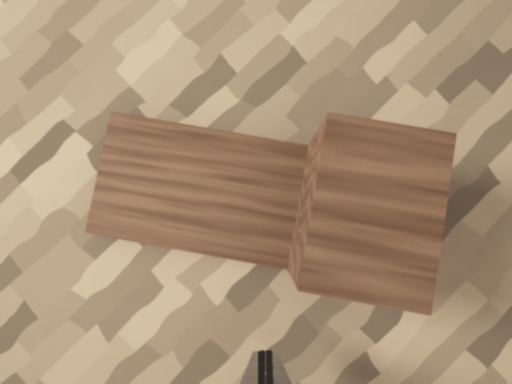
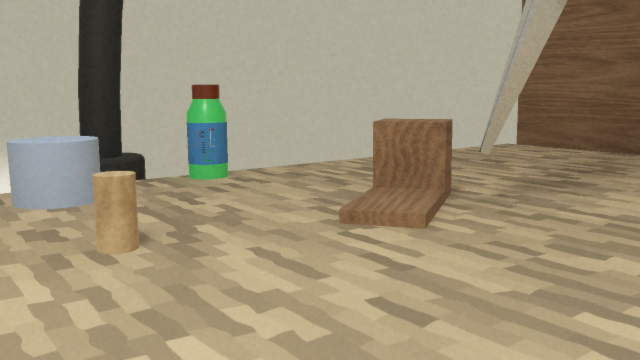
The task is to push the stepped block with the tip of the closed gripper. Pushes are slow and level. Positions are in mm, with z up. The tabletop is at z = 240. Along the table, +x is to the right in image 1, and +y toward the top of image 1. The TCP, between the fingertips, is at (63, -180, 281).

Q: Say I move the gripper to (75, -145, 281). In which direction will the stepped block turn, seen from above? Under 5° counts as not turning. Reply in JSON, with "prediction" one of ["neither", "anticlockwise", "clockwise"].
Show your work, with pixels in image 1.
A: The push goes from (265, 357) to (295, 262).
In image 1, it goes mostly up.
The center of mass is at (308, 206). Projected to the push's height, it's at (313, 204).
The push's line passes through the center of mass.
Pushing up, through the center of mass, slides it with almost no turn.
Answer: {"prediction": "neither"}

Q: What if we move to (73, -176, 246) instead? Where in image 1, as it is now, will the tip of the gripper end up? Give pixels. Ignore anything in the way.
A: (285, 322)
